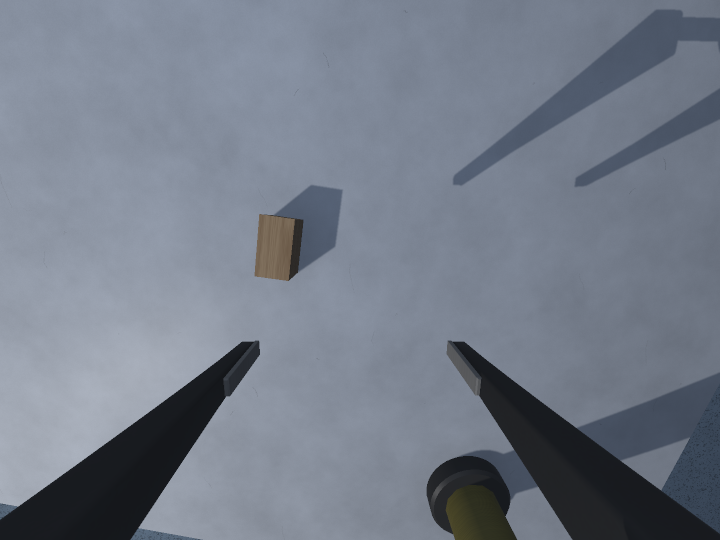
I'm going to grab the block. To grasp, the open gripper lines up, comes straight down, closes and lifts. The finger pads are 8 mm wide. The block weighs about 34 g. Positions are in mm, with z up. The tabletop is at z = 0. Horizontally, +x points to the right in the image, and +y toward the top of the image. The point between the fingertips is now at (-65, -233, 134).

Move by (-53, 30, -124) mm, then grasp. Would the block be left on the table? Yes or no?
No

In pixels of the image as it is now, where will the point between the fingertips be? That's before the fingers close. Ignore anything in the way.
(298, 256)

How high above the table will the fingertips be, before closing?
11 mm

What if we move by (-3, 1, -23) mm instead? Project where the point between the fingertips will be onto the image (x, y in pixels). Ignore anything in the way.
(348, 327)

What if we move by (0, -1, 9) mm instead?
(353, 357)

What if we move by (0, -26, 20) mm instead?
(354, 422)

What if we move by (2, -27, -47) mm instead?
(356, 351)

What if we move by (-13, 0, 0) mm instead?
(328, 347)

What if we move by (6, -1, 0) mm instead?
(365, 349)

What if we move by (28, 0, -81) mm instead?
(388, 300)

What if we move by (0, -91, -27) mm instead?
(354, 456)
